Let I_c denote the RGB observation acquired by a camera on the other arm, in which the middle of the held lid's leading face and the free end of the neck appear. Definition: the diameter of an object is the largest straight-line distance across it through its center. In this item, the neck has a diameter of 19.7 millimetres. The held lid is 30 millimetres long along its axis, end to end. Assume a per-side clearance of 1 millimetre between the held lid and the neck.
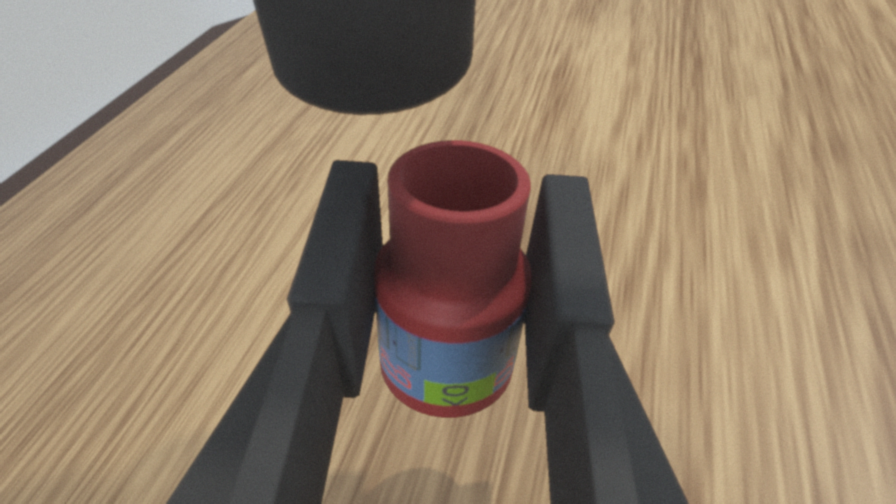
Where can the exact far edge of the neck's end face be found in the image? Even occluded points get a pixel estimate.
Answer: (455, 138)

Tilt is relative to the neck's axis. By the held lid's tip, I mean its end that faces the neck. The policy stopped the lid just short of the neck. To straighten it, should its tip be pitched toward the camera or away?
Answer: Its tip should be pitched toward the camera.

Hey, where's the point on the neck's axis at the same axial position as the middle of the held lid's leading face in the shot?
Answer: (465, 86)

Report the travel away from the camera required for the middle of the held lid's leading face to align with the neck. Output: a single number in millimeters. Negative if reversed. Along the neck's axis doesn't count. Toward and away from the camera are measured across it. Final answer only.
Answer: -9.8

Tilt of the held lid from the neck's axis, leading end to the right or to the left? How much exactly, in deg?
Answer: 2° right

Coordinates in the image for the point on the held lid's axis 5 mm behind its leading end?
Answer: (369, 16)

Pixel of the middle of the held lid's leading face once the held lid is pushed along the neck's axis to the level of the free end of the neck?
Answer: (377, 137)

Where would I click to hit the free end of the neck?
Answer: (459, 175)

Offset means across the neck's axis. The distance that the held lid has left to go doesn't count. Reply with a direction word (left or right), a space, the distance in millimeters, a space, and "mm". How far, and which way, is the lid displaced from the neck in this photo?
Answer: left 11.7 mm

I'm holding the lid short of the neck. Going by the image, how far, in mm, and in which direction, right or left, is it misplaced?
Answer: 11.7 mm, left

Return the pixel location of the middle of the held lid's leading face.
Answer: (373, 52)

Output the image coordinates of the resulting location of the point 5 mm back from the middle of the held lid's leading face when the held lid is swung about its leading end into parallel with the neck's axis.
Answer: (371, 12)
